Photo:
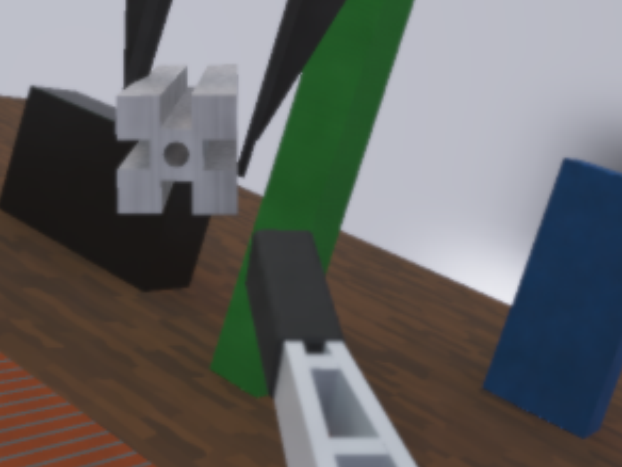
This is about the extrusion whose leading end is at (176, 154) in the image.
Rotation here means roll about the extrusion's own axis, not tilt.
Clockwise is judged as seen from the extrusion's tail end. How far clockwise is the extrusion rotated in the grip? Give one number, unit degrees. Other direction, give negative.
17
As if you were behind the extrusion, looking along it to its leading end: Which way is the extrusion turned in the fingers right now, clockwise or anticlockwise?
clockwise
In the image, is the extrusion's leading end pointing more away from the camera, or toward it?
toward
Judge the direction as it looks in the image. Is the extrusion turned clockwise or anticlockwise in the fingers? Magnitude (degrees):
anticlockwise, 17°
